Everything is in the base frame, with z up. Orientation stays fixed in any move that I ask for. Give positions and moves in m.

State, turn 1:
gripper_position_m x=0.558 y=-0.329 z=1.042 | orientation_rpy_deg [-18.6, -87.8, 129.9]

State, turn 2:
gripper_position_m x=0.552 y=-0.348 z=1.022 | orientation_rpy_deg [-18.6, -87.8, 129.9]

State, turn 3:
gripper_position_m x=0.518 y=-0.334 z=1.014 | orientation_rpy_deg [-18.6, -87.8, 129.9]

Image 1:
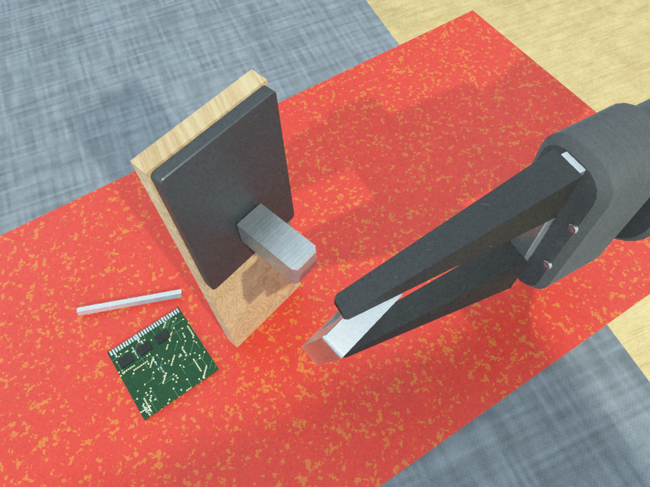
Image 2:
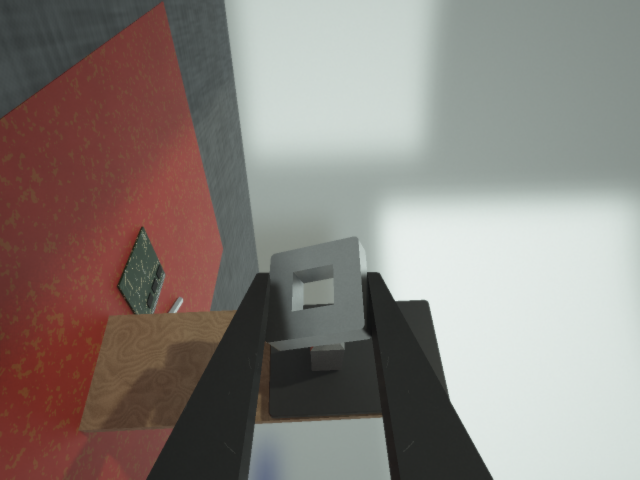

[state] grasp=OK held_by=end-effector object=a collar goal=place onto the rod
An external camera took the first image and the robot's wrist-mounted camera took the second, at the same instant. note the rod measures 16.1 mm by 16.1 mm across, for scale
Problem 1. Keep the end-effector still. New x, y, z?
x=0.518 y=-0.334 z=1.014

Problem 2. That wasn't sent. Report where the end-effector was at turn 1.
x=0.558 y=-0.329 z=1.042

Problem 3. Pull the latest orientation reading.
[-18.6, -87.8, 129.9]
